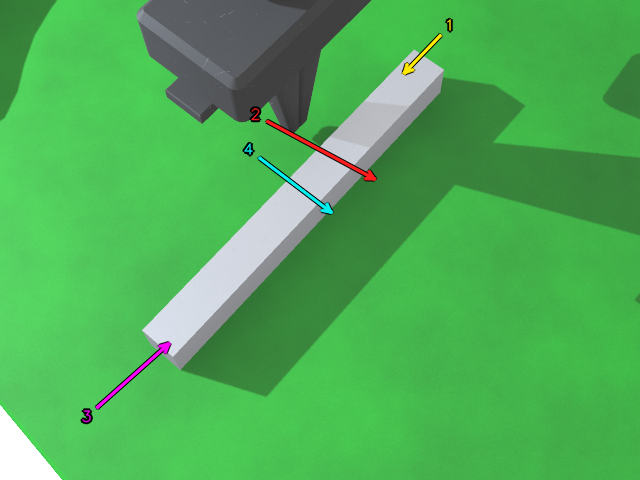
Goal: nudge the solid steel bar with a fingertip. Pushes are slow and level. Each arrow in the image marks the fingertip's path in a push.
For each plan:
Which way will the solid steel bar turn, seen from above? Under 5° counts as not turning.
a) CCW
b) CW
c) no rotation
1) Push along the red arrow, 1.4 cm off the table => b
